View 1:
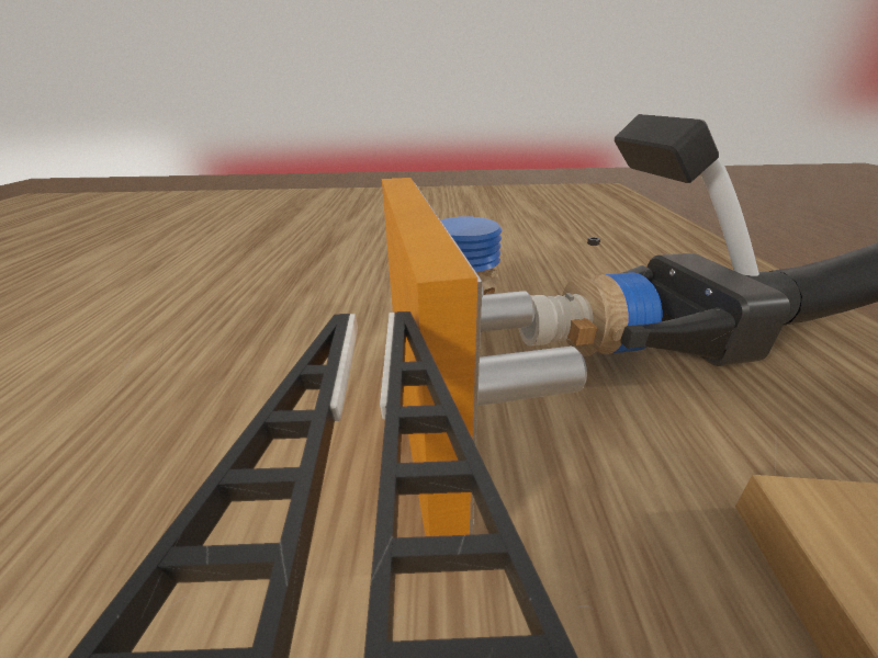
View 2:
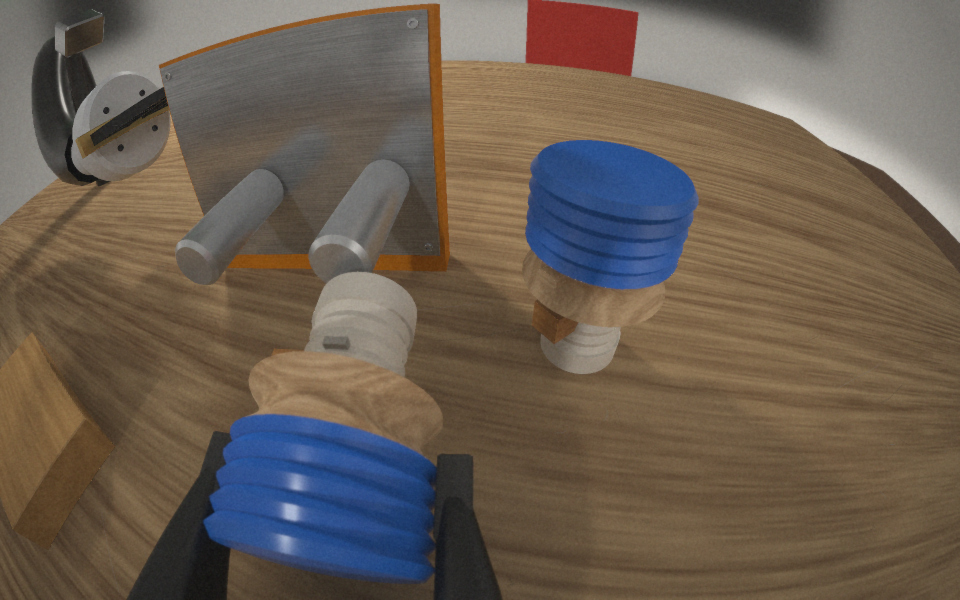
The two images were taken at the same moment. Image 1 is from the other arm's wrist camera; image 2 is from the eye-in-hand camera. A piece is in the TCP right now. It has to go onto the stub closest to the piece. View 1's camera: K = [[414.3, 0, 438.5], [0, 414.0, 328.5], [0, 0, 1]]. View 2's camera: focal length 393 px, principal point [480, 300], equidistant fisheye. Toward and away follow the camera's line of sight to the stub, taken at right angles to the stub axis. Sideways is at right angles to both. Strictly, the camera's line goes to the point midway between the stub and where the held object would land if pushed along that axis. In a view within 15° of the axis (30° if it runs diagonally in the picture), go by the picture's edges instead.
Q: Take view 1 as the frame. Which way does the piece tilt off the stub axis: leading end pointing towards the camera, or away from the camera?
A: towards
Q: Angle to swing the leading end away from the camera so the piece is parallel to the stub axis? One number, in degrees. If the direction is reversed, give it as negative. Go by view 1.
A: +4
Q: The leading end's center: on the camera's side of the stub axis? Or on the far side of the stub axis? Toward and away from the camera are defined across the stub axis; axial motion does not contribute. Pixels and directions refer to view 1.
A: far side
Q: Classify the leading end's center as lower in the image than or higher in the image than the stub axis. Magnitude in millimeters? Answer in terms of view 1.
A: lower, 7.8 mm
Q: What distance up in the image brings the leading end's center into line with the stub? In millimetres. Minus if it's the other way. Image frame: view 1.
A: +7.8
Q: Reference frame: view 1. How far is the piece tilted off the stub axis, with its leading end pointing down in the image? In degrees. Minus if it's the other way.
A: -1
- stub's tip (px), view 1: [528, 308]
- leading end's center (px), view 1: [527, 321]
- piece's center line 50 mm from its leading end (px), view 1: [595, 315]
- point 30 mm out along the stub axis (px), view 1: [574, 303]
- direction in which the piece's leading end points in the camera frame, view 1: [-0.97, 0.09, -0.22]
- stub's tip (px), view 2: [337, 267]
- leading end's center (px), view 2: [368, 308]
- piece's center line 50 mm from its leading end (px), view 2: [335, 450]
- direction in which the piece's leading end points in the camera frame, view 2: [0.00, -0.71, 0.70]
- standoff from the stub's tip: 3.8 mm
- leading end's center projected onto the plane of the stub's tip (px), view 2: [371, 301]
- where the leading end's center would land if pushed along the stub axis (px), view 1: [521, 321]
